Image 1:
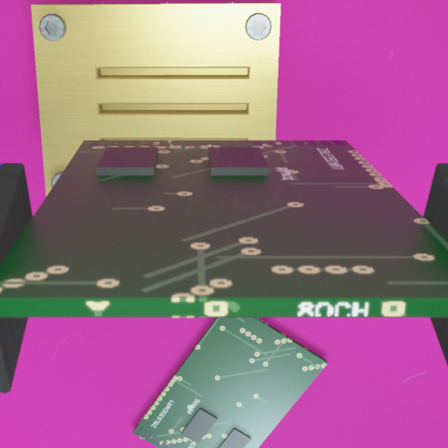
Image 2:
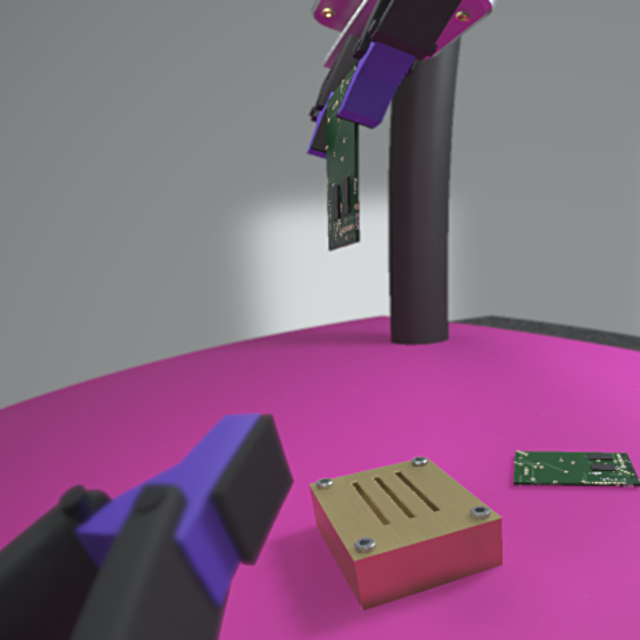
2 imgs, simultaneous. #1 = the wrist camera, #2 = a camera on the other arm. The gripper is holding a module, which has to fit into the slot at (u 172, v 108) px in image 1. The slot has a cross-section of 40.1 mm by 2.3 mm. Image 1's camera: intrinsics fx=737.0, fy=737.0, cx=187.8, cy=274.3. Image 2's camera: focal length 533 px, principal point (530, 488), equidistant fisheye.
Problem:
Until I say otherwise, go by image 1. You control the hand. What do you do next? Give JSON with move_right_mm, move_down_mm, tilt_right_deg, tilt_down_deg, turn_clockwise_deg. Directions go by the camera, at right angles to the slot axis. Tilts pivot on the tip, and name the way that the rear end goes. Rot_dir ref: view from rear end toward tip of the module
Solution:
{"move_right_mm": -11.9, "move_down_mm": 8.4, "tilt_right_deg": -2, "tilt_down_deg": 0, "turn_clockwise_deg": 0}
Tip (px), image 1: (214, 145)
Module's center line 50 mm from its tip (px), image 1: (233, 260)
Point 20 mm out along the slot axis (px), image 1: (168, 121)
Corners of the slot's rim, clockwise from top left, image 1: (99, 104), (247, 104), (247, 113), (99, 113)
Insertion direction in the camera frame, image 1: [0.04, -0.36, 0.93]
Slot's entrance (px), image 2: (392, 495)
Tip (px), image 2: (342, 247)
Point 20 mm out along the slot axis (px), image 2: (387, 445)
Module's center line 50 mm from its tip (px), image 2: (341, 110)
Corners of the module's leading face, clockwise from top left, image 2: (328, 251), (355, 242), (360, 242), (332, 251)
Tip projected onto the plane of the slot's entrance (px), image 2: (362, 488)
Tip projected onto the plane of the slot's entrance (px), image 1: (217, 77)
